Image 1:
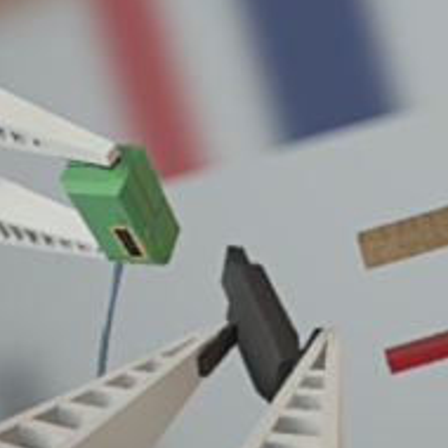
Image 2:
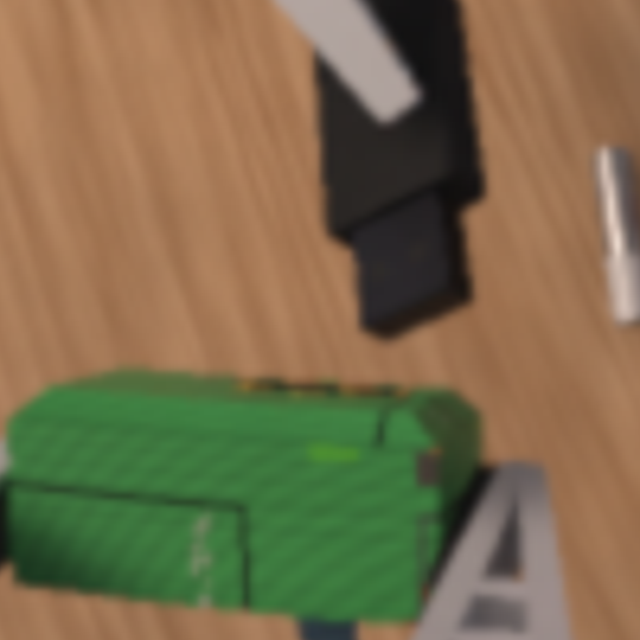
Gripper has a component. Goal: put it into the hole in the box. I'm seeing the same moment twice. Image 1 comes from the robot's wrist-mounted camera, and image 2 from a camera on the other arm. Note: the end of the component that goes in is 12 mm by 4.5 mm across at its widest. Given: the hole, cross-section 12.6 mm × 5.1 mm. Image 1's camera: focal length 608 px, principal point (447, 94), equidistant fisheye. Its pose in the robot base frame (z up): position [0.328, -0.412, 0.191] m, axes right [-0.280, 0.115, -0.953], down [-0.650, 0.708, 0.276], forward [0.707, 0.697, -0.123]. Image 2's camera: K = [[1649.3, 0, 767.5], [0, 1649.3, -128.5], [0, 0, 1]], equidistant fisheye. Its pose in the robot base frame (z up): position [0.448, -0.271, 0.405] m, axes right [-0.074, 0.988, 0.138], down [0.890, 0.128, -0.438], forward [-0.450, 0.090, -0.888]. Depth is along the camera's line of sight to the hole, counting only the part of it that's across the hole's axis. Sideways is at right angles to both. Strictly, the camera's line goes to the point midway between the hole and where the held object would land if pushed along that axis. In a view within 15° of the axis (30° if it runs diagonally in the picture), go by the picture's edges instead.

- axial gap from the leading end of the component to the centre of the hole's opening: 4 mm
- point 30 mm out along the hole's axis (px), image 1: (94, 335)
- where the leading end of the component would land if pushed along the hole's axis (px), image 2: (417, 353)
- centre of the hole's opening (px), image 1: (128, 243)

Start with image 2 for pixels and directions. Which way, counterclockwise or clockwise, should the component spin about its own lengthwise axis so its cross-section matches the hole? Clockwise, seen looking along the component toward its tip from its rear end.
counterclockwise
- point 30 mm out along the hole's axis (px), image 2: (330, 28)
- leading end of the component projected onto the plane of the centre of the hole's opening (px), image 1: (234, 253)

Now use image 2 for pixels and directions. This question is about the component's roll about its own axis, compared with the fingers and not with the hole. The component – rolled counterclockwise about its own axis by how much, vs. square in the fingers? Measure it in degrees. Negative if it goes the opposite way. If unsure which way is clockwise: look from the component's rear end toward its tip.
-22
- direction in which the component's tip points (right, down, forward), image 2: [0.22, 0.72, -0.66]
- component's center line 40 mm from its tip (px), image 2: (385, 12)

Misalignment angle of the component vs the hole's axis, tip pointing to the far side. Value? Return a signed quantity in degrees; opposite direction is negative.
-33

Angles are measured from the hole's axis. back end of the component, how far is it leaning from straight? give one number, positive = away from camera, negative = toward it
+33°
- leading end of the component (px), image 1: (231, 264)

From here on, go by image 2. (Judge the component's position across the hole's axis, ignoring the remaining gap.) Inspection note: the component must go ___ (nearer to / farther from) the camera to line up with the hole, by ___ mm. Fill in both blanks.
Nearer to, 31 mm

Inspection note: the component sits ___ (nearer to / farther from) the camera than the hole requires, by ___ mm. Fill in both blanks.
Farther from, 31 mm
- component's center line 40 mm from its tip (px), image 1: (279, 369)
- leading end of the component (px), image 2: (417, 317)

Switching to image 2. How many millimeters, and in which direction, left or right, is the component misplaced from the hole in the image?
9 mm, right

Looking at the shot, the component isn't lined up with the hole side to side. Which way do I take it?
Left
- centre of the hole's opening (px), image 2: (323, 388)
